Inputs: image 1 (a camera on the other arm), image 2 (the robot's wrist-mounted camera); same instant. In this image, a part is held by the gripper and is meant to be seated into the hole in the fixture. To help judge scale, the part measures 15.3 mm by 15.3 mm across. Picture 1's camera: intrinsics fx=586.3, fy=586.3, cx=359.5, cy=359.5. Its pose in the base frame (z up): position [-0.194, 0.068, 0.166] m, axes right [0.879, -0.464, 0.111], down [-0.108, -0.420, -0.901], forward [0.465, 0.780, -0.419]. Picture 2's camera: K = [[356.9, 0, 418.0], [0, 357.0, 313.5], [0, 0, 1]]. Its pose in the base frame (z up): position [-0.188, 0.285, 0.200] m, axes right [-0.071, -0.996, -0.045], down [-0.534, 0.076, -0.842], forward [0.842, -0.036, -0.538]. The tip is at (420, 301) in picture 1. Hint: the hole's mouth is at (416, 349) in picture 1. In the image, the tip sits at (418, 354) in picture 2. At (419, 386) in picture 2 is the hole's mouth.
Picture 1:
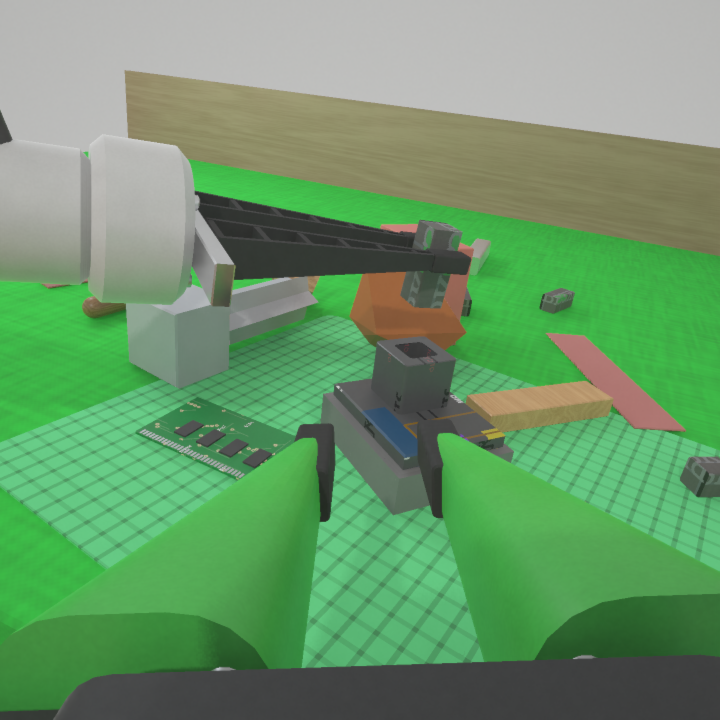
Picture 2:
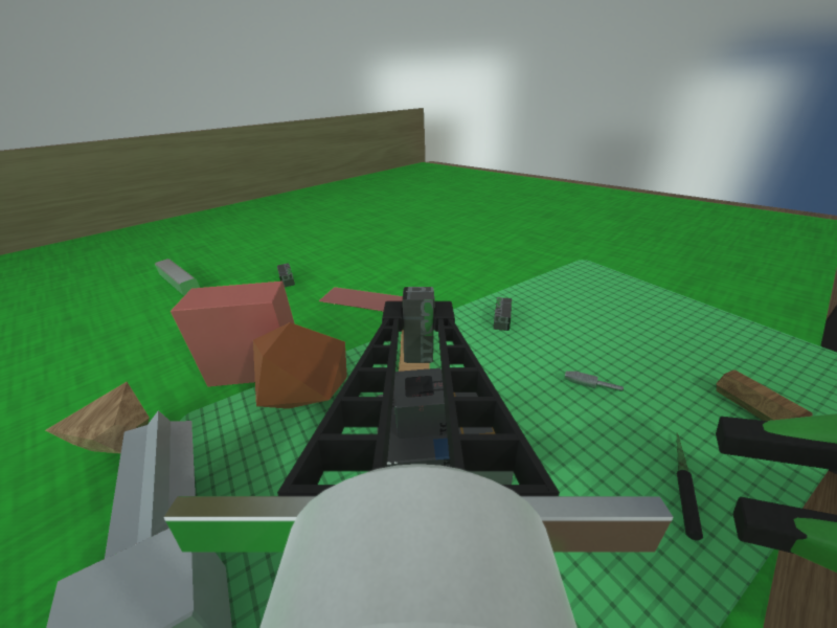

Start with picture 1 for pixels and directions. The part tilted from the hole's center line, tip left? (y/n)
yes
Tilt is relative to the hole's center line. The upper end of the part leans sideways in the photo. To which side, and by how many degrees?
Right, 6°
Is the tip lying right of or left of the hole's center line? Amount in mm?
2 mm left
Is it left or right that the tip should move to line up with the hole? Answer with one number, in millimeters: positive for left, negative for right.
-2
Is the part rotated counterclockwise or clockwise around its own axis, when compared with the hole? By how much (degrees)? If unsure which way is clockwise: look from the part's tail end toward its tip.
4° clockwise
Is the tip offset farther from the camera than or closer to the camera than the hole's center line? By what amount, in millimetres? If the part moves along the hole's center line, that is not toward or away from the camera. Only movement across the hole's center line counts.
2 mm closer
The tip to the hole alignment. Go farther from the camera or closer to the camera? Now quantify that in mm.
2 mm farther
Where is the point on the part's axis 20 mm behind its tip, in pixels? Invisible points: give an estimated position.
(431, 260)
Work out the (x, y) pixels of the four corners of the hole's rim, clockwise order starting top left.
(393, 344), (420, 341), (439, 355), (411, 358)
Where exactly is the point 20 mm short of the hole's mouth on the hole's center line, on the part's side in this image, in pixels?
(422, 311)
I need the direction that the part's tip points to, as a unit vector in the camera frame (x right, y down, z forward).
[-0.21, 0.88, 0.42]
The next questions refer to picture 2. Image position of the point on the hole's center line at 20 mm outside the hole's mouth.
(417, 359)
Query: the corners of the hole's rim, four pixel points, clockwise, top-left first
(404, 377), (431, 375), (434, 395), (405, 397)
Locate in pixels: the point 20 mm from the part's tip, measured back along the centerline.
(418, 322)
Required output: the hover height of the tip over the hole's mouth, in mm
25
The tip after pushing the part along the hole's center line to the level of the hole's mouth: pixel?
(420, 389)
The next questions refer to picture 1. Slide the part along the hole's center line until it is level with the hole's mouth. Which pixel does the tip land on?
(412, 351)
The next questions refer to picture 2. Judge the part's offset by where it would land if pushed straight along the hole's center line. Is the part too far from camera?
No
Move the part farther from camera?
Yes
